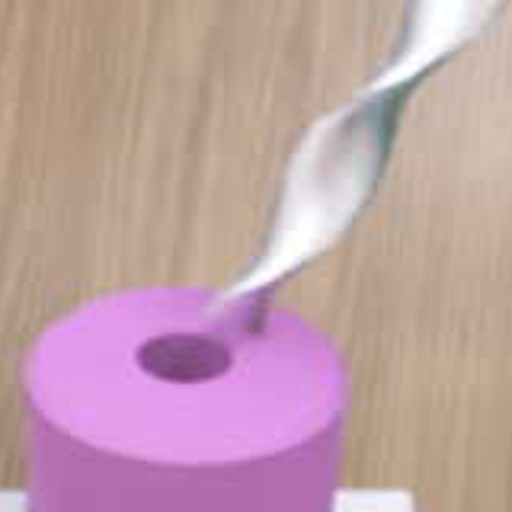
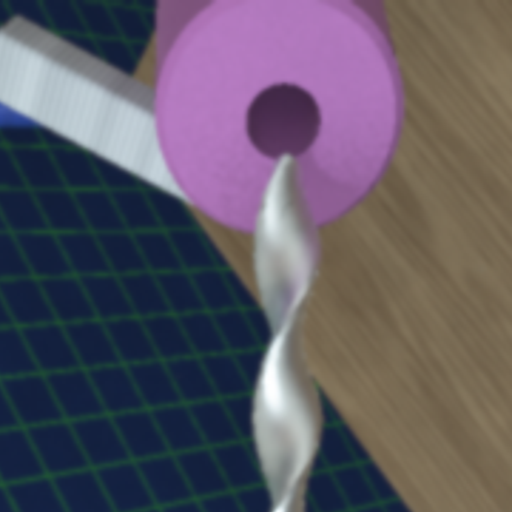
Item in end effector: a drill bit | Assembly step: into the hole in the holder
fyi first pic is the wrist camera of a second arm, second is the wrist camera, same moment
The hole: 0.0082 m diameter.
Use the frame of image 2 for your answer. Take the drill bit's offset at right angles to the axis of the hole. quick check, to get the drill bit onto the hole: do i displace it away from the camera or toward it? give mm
toward the camera, 4.5 mm
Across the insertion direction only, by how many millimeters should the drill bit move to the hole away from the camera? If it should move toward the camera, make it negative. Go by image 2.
-4.5 mm
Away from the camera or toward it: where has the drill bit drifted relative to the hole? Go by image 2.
Away from it
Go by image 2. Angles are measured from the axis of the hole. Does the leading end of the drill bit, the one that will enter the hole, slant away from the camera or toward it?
toward
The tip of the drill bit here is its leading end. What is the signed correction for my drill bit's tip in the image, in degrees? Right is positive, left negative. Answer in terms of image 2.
-6°
